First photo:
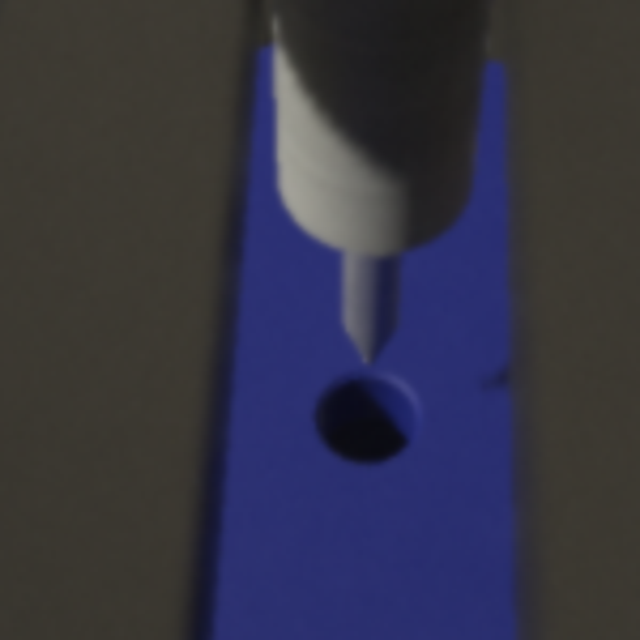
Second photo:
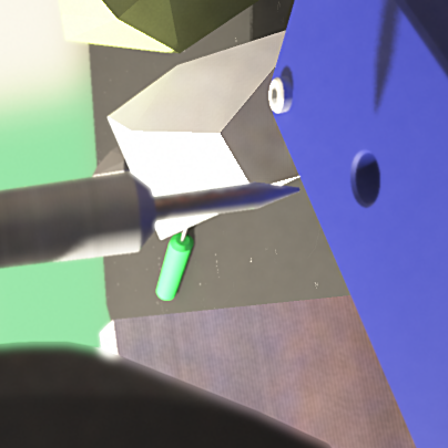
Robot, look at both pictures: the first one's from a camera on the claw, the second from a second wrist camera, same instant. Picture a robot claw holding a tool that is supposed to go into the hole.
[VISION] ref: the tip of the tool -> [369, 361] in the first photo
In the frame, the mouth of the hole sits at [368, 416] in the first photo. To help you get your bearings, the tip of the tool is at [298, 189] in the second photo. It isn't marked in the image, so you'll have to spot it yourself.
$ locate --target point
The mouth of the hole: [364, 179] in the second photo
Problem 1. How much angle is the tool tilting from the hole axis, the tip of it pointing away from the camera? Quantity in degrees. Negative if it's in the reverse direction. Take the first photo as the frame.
0

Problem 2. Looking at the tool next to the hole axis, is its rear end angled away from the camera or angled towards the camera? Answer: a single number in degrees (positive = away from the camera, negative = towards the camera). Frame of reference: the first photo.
0

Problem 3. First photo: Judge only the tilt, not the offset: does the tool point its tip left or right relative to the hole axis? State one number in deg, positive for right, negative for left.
0
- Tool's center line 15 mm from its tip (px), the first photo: [375, 202]
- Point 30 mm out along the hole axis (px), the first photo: [377, 88]
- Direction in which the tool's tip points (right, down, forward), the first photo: [-0.01, 0.64, 0.77]
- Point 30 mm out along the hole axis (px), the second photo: [78, 217]
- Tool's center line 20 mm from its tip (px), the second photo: [109, 215]
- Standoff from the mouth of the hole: 0.0065 m
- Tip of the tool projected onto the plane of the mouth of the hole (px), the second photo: [365, 180]
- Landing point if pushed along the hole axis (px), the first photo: [368, 420]
